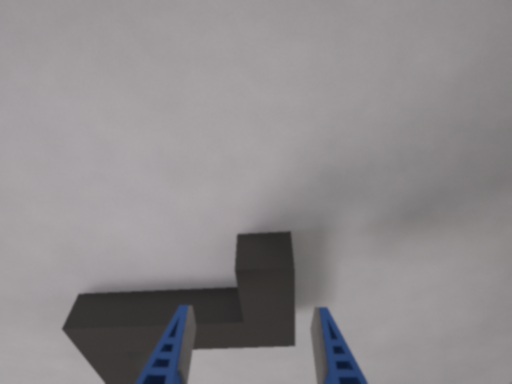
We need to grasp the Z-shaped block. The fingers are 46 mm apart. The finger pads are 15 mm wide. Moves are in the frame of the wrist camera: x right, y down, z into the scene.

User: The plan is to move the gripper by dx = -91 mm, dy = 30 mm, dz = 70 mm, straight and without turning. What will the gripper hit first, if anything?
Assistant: The Z-shaped block
